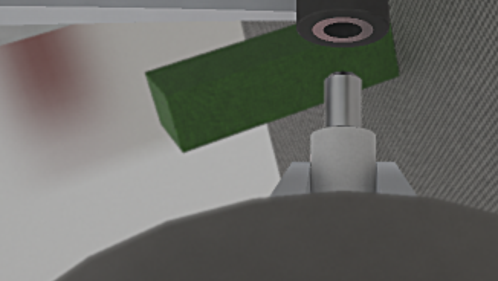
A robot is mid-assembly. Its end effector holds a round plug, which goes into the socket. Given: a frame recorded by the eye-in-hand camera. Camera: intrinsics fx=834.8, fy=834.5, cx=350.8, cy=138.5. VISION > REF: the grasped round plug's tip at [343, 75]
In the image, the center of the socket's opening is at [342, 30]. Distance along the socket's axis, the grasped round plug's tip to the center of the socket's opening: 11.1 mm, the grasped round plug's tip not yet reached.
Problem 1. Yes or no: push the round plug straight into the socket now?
Yes. It's lined up and straight, so push it straight in.

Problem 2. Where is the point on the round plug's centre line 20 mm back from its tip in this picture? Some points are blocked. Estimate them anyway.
[343, 162]

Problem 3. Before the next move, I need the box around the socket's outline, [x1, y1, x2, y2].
[323, 21, 362, 37]

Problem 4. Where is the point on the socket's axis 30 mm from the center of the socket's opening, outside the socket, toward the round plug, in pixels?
[343, 158]

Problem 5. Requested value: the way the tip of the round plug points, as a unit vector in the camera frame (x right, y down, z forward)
[-0.01, -0.96, 0.29]

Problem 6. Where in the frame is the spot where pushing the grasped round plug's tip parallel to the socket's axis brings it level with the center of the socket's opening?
[342, 30]
